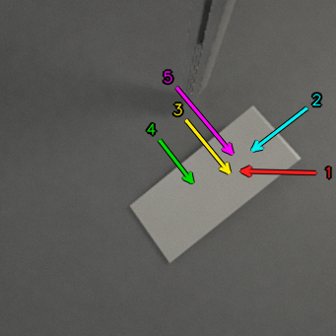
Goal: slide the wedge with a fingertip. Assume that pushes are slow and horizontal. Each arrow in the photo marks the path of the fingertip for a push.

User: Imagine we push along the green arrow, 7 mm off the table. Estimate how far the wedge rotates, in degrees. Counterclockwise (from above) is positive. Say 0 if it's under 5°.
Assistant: 20
